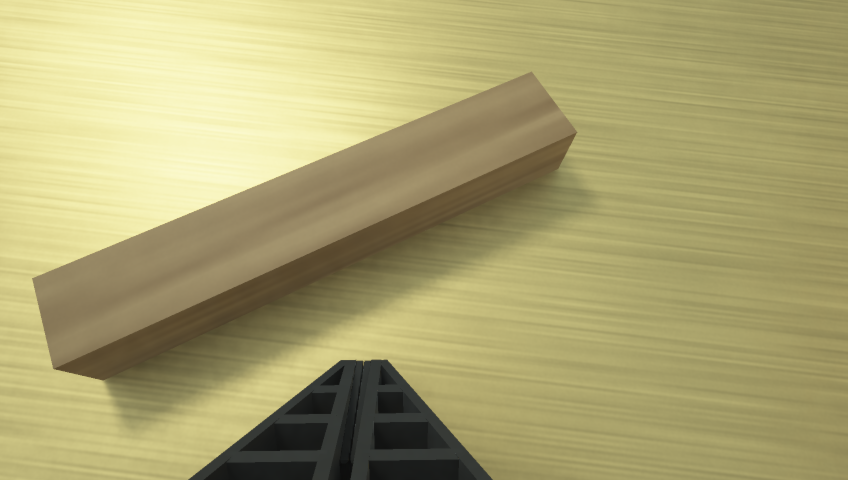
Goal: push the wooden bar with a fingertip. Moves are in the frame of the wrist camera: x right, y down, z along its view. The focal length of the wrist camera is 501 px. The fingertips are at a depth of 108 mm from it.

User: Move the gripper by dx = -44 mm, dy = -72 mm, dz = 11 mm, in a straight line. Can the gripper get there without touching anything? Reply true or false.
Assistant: false

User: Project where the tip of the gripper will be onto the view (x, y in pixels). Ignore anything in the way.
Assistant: [183, 59]
